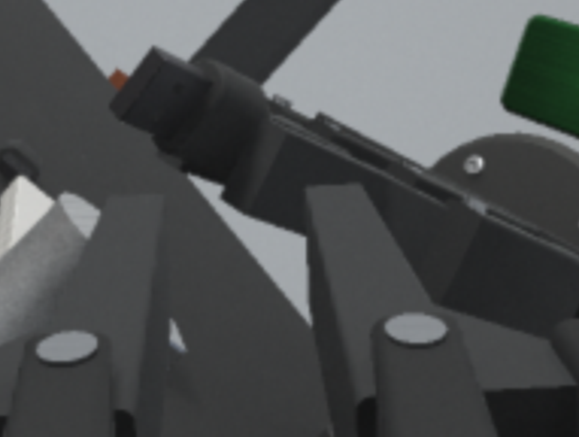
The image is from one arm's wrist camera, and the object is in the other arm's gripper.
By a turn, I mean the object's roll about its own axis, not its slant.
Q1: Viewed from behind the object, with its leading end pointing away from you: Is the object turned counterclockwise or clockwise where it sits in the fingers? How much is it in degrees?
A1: Counterclockwise, 13°
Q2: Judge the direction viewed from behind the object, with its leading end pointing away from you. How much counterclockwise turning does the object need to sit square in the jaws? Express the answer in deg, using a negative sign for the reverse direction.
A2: -13
